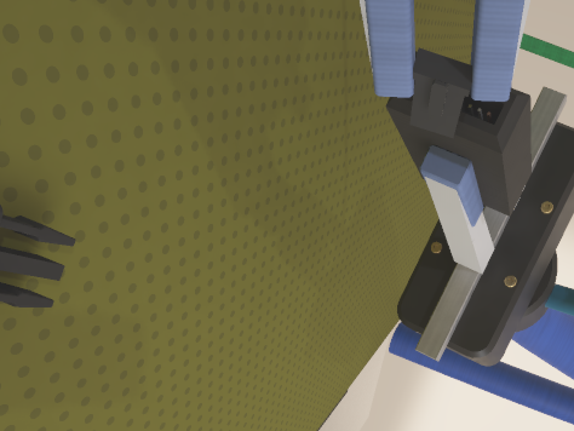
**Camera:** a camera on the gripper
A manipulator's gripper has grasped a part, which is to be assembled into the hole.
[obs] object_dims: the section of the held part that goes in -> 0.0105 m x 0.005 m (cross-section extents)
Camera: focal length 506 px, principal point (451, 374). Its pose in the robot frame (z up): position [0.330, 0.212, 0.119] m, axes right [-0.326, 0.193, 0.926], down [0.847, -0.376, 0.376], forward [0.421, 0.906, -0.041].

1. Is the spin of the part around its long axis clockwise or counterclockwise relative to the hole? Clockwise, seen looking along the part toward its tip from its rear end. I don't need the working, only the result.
Counterclockwise
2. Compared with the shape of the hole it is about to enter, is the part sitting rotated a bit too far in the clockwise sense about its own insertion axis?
No
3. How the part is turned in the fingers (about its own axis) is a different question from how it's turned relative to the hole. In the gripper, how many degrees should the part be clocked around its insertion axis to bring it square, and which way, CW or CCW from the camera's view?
12° CCW
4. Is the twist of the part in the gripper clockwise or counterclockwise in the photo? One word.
clockwise
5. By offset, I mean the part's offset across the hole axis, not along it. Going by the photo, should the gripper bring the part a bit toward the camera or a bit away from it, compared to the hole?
A bit away from the camera, 1.3 mm.
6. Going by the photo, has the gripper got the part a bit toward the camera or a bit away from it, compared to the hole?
A bit toward the camera, 1.3 mm.
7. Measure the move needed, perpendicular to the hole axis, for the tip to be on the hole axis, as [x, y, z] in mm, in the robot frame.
[-7.5, 2.2, 8.0]
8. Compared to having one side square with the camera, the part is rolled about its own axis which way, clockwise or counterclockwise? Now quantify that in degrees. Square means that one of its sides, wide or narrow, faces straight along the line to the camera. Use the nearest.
3 deg clockwise
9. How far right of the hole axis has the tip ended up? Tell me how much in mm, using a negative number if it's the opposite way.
-11.1
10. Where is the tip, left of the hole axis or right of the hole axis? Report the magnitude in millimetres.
11.1 mm left
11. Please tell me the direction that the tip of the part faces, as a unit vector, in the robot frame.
[0.56, 0.82, -0.14]
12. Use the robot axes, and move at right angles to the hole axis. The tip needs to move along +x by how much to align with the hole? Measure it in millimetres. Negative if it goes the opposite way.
-7.5
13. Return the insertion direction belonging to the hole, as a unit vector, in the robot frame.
[0.40, 0.91, 0.13]
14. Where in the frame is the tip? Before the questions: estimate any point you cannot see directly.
(433, 122)
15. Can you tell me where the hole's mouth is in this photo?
(478, 106)
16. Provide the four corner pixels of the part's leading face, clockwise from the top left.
(414, 106), (457, 120), (453, 139), (409, 125)
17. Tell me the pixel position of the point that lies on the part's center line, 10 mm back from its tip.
(439, 95)
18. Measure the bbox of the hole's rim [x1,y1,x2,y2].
[453, 87, 504, 124]
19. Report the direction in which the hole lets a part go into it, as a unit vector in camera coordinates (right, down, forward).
[0.16, 0.05, 0.99]
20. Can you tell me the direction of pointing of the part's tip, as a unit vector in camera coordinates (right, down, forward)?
[-0.15, 0.11, 0.98]
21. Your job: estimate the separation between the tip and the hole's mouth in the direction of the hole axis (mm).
1.8
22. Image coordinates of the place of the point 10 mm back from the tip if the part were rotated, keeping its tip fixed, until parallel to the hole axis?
(424, 97)
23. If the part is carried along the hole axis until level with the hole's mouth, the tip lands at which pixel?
(435, 126)
